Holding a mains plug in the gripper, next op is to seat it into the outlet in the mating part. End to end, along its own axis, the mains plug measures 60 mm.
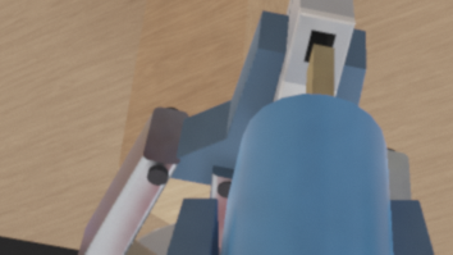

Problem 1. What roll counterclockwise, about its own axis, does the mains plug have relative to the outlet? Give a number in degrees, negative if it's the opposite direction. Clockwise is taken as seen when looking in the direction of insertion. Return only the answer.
0

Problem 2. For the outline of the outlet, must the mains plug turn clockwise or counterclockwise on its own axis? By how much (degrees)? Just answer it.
0°

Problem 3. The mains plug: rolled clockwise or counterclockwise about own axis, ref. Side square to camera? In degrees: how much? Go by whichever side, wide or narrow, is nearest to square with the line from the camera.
clockwise, 10°

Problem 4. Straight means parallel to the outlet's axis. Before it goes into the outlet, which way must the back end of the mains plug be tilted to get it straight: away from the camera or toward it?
The back end must be tilted 5° toward the camera.

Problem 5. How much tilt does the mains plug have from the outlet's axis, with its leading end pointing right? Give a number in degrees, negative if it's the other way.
1
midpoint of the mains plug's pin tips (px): (308, 104)
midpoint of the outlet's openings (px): (307, 97)
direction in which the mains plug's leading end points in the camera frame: [0.02, -0.45, 0.89]
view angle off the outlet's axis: 32°
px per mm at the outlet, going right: 5.2
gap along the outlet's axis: 3 mm
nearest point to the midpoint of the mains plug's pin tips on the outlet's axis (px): (307, 104)
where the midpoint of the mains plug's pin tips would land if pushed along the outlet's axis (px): (308, 97)
